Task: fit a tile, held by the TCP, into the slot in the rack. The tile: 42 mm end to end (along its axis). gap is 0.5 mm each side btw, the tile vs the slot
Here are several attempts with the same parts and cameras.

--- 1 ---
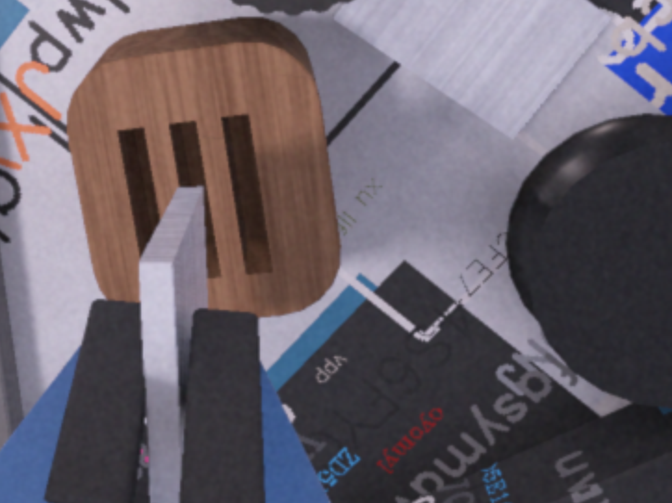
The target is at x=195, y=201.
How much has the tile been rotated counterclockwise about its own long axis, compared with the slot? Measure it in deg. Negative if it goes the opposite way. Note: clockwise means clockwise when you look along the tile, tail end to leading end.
-5.8
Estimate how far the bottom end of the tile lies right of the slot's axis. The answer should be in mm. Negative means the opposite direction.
1.9
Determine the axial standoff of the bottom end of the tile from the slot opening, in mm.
17.4 mm

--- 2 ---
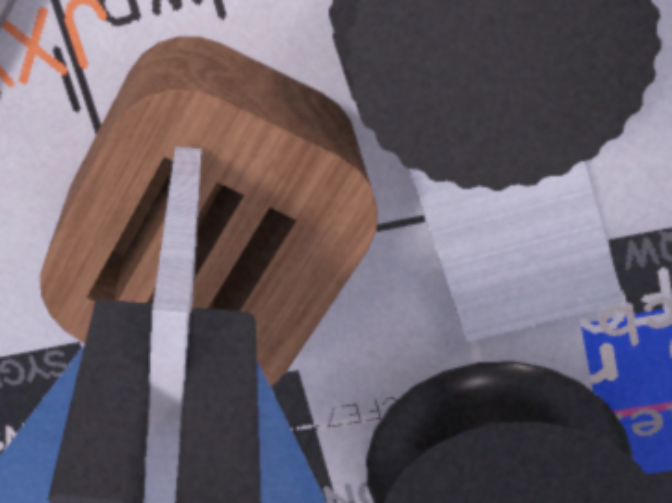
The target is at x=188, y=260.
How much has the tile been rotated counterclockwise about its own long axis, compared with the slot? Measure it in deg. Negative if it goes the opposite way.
23.7
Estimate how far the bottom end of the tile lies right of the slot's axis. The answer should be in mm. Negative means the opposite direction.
-1.2
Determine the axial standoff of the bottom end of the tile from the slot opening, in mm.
0.7 mm

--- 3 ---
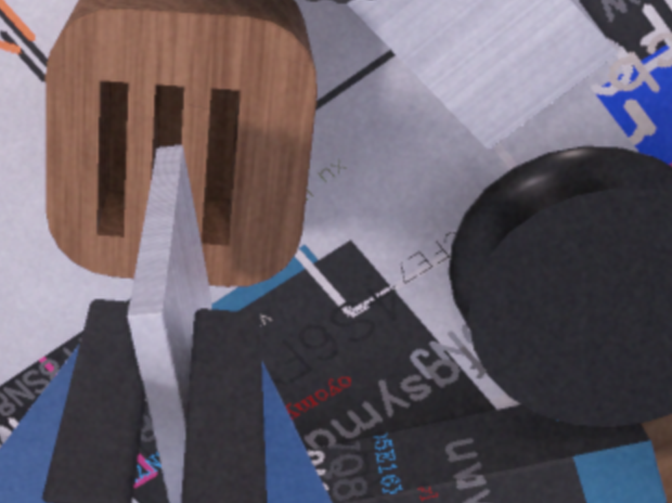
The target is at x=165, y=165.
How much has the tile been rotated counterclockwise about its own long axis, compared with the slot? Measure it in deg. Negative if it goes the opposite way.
12.4
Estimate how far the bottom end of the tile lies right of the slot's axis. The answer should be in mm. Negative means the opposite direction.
4.5
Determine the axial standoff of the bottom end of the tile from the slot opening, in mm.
12.3 mm

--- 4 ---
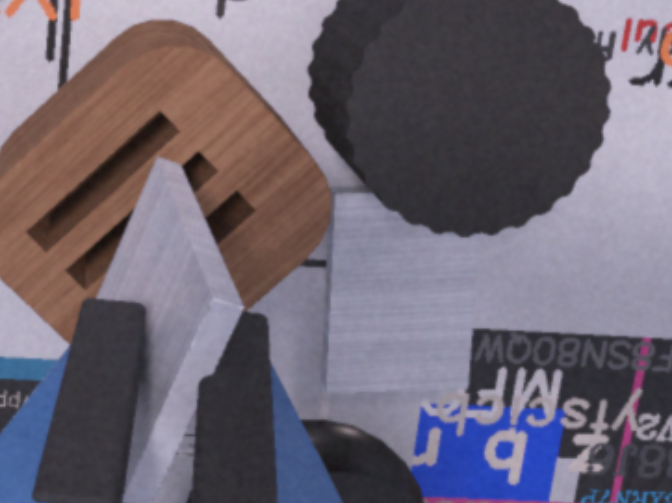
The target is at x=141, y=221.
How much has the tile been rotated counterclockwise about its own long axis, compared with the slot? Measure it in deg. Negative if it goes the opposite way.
25.5
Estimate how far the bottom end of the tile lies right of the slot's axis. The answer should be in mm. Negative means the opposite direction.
-1.6
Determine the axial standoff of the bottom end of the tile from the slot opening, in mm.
2.6 mm

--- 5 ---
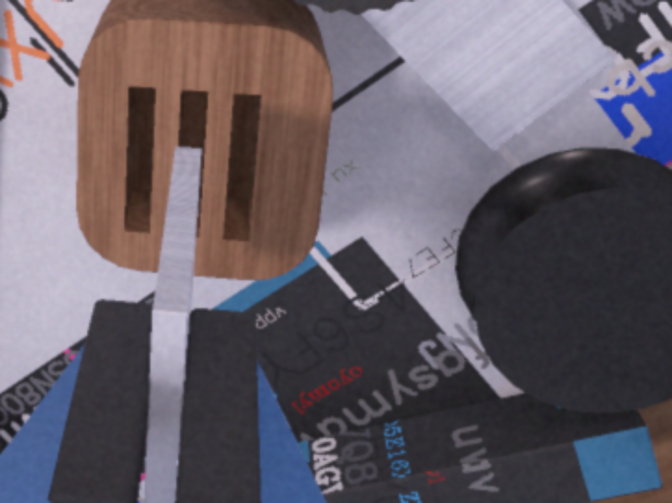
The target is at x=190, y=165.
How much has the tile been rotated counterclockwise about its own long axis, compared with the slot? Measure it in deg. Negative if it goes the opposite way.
0.0
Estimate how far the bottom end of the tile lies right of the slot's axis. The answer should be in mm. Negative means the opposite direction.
0.0
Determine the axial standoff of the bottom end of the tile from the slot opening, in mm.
21.7 mm

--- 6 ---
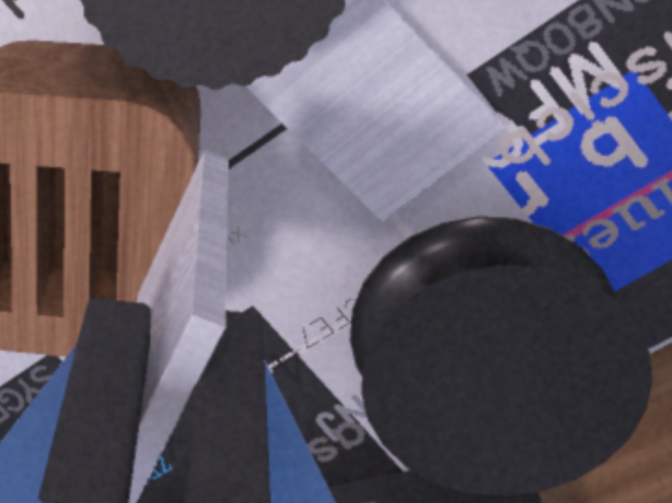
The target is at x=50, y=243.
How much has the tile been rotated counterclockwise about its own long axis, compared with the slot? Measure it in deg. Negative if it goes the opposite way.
-19.1
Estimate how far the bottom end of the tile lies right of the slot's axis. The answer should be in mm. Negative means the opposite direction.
20.7
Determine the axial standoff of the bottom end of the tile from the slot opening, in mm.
6.8 mm

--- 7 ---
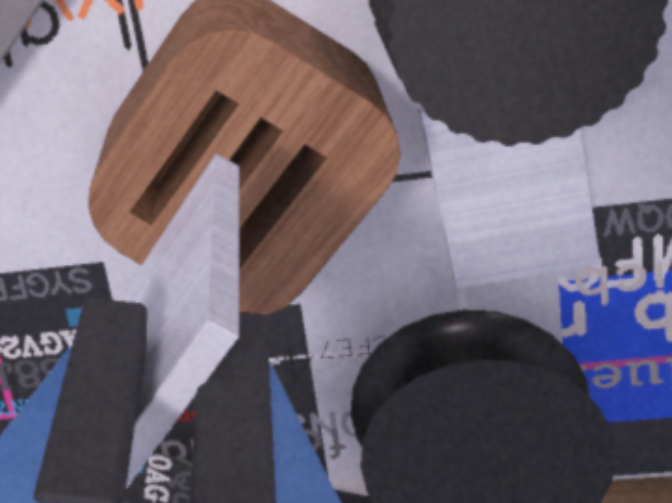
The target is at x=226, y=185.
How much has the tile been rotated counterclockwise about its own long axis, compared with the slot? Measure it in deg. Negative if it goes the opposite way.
2.4
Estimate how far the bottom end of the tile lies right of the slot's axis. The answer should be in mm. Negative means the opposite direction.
-7.2
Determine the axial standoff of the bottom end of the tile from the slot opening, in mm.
20.8 mm

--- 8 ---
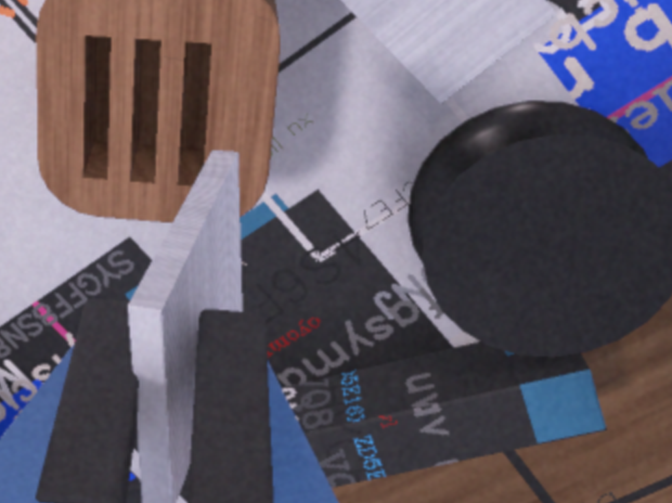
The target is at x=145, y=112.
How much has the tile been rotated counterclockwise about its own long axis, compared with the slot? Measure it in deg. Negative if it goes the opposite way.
5.3
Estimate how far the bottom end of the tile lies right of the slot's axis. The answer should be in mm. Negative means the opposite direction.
16.7
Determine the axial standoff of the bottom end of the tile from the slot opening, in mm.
30.9 mm
